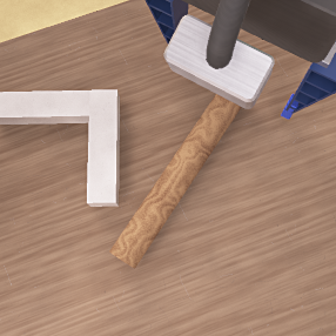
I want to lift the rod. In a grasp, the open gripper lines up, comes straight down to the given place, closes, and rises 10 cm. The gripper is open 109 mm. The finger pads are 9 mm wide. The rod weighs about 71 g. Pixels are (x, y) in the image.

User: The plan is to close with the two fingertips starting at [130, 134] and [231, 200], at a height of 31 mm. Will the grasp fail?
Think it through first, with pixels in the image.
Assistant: Way in: clear.
Between the pads: nothing. They close 3 mm short of it.
Answer: Yes
